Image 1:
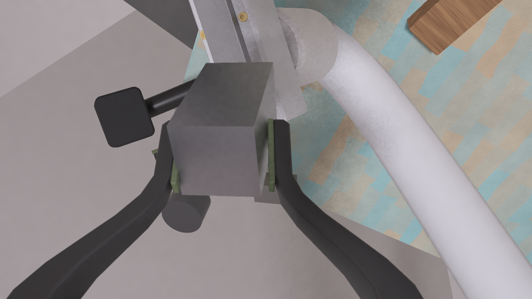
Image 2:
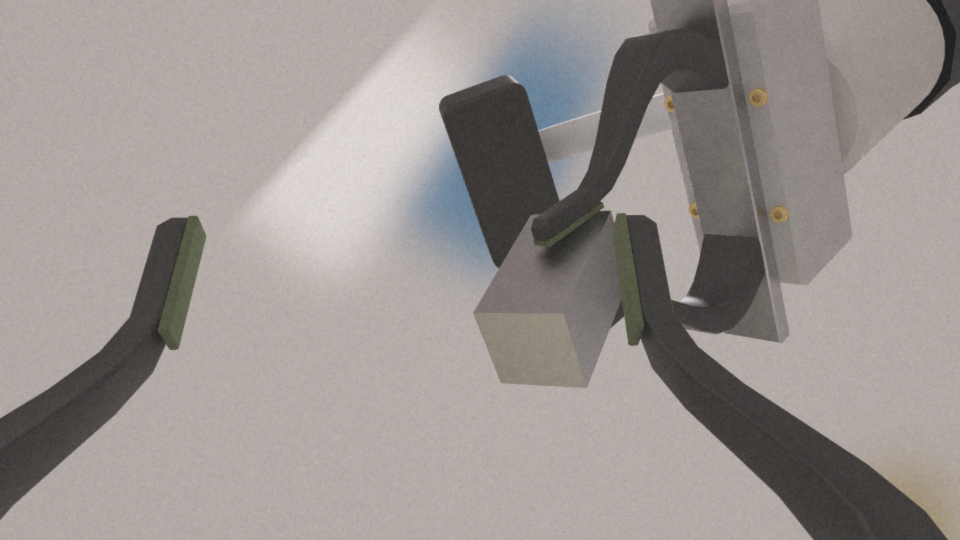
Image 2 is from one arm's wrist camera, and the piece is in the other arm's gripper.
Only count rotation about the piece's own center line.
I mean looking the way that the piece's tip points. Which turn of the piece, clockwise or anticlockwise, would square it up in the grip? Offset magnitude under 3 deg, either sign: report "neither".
clockwise
